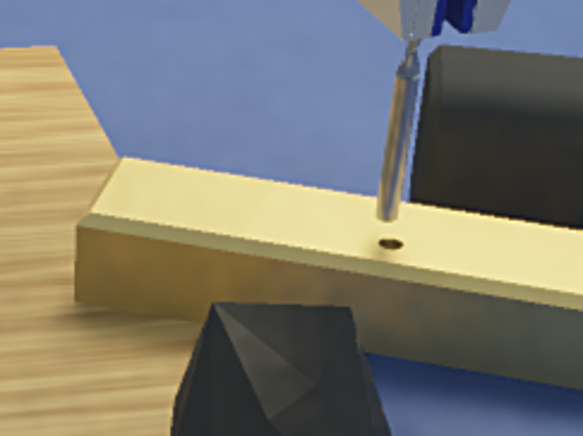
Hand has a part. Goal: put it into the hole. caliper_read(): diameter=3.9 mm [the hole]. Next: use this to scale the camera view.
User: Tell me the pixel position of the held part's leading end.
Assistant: (386, 218)

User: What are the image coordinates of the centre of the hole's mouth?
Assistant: (391, 243)

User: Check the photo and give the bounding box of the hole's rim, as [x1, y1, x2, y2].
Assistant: [378, 237, 404, 249]

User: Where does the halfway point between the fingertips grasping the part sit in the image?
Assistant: (421, 11)

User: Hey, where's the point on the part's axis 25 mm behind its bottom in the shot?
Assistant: (409, 61)

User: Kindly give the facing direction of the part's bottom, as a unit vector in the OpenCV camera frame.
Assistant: [-0.07, 0.76, 0.65]

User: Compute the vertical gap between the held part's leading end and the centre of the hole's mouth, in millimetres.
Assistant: 3 mm

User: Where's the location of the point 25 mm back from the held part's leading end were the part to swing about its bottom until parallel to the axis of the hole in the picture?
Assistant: (407, 60)

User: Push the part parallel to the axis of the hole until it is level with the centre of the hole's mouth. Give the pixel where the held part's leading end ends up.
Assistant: (383, 235)

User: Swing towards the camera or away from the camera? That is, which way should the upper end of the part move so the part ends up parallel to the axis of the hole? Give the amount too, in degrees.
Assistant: away, 1°

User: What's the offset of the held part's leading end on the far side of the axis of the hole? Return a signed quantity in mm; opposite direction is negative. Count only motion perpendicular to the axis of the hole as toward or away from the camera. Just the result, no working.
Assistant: 3

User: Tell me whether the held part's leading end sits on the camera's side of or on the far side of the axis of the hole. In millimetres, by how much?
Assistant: far side, 3 mm
